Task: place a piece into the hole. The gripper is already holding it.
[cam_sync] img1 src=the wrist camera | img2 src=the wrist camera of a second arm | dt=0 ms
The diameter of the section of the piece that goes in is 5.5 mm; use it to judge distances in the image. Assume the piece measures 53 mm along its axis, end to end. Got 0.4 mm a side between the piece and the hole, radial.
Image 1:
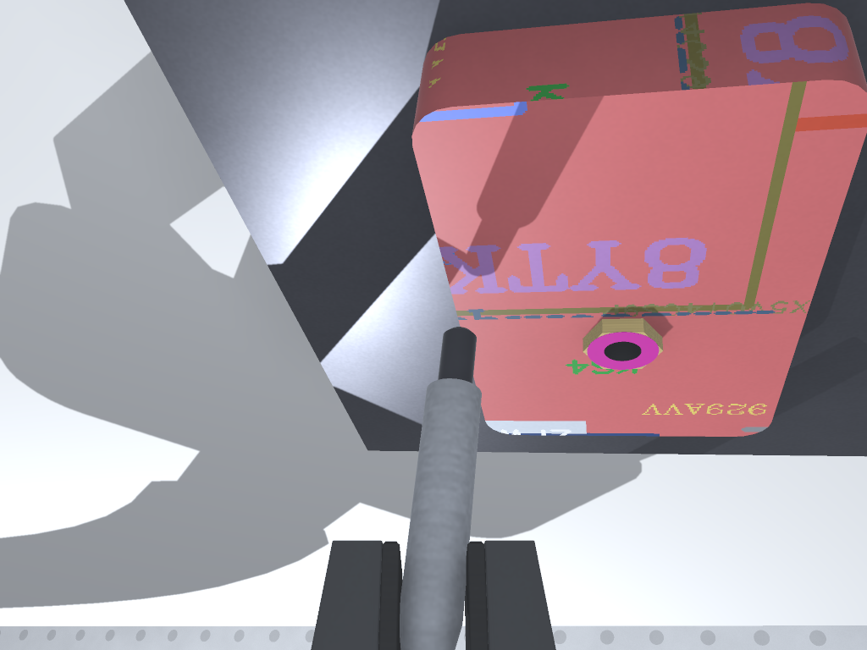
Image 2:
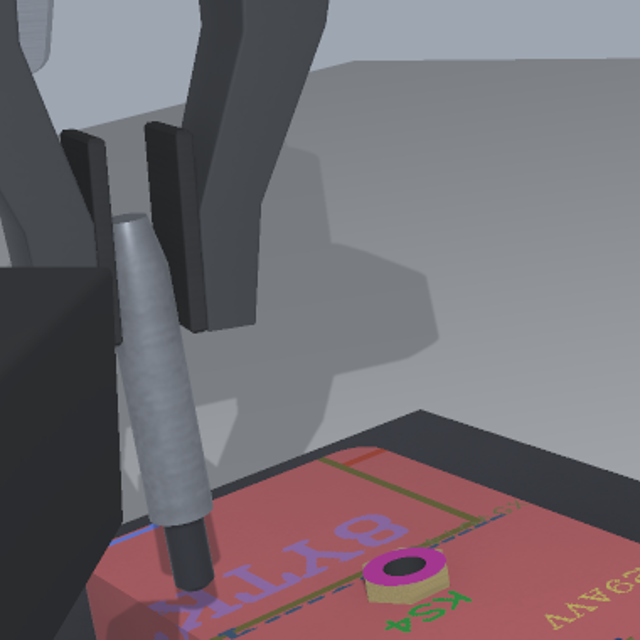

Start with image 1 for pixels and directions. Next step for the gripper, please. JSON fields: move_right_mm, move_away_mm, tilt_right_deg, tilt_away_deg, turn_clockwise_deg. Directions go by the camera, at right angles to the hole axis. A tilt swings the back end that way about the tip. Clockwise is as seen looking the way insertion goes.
{"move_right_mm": 26.9, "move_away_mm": 10.4, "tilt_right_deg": 1, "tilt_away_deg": 0, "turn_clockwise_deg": 0}
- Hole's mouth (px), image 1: [622, 351]
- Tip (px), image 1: [460, 333]
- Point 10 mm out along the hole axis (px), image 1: [624, 402]
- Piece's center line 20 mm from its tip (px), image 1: [448, 445]
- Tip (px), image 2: [195, 585]
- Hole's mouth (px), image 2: [404, 566]
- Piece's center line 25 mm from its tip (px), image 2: [163, 416]
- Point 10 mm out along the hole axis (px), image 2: [394, 501]
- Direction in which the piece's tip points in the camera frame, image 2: [0.12, 0.96, 0.25]
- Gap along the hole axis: 4 mm
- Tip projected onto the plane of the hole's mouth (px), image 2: [200, 611]
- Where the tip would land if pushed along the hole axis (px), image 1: [462, 312]
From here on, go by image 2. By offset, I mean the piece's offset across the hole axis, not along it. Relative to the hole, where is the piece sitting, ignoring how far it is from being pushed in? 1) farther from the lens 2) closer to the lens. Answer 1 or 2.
2
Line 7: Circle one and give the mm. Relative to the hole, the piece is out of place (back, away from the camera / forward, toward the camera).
Forward, toward the camera, 1 mm
